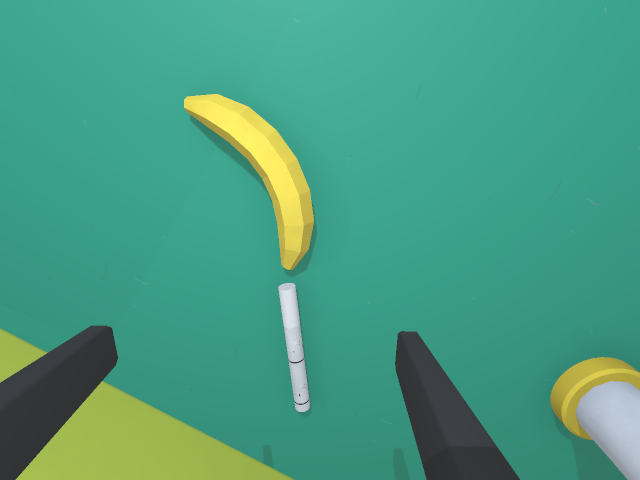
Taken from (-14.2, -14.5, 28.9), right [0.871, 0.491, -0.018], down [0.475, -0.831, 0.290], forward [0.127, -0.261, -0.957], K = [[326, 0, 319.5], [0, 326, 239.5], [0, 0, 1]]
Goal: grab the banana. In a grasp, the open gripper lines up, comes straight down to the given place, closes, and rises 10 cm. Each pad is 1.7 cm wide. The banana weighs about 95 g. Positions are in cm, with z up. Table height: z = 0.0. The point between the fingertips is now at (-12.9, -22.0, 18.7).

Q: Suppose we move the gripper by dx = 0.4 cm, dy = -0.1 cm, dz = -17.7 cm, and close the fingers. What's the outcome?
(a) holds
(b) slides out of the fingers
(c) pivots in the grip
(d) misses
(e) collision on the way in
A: a
